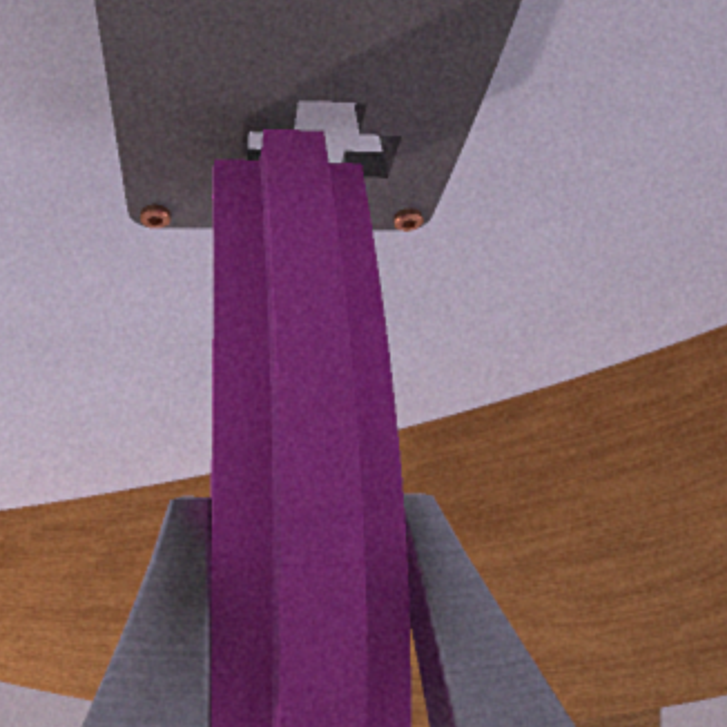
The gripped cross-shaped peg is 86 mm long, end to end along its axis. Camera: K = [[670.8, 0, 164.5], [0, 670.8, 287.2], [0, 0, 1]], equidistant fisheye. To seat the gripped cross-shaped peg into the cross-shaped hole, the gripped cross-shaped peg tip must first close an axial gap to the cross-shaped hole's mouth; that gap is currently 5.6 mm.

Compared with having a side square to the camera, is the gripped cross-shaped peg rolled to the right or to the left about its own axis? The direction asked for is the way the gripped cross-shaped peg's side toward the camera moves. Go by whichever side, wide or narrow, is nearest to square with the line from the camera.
Right
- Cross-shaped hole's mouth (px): (322, 155)
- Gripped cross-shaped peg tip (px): (285, 179)
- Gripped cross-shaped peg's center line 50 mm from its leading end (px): (303, 476)
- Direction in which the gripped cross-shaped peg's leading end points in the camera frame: [0.04, -0.87, 0.50]
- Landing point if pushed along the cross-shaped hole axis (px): (283, 154)
